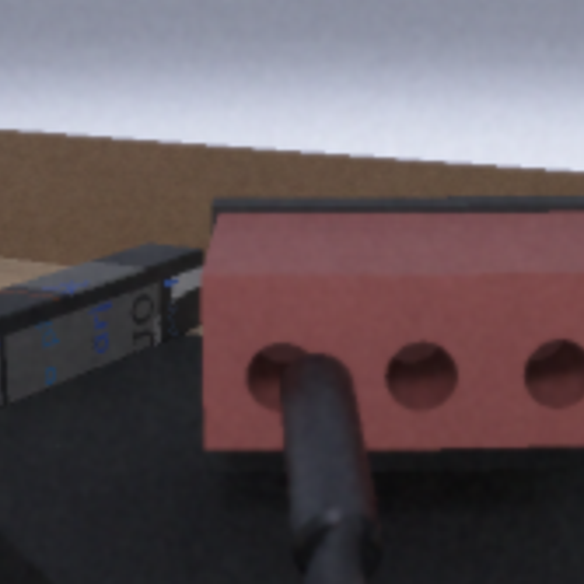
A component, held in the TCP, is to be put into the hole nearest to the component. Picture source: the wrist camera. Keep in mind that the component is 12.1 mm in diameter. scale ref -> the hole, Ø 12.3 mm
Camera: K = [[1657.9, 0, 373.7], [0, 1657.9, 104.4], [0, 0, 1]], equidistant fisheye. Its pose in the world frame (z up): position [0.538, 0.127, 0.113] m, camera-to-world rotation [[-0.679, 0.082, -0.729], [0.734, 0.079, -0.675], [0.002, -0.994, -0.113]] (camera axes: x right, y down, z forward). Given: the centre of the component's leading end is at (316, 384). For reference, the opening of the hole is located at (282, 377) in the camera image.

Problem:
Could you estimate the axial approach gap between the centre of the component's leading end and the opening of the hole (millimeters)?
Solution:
9.7 mm
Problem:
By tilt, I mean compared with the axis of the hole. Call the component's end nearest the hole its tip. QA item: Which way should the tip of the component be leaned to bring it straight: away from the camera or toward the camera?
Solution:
The tip should be leaned 6.7° away from the camera.
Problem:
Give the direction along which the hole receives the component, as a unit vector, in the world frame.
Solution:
[-0.71, -0.71, 0.00]
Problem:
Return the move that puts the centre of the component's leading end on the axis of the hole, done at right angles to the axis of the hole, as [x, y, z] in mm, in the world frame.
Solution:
[4.0, -4.0, -1.6]
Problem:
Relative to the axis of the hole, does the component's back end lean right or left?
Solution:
Right
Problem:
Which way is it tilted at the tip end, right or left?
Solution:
left
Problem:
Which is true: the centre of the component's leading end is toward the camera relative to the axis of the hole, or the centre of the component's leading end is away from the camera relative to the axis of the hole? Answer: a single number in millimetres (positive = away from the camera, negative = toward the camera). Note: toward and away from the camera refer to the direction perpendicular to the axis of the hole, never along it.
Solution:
-1.7
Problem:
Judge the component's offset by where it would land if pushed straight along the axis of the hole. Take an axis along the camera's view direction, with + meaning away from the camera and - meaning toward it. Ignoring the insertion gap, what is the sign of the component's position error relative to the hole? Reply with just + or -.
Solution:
-
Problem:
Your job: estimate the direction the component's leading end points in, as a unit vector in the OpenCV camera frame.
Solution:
[-0.08, -0.23, 0.97]
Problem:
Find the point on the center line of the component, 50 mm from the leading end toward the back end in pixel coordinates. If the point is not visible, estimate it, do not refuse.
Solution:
(335, 528)
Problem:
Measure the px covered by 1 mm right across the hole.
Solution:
5.9
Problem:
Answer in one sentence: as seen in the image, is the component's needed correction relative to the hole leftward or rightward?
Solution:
Its needed correction is leftward.
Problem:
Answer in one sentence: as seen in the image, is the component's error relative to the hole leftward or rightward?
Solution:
Its error is rightward.
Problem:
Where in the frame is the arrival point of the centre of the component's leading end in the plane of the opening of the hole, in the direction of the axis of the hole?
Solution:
(316, 368)
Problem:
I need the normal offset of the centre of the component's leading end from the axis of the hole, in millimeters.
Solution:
5.9 mm
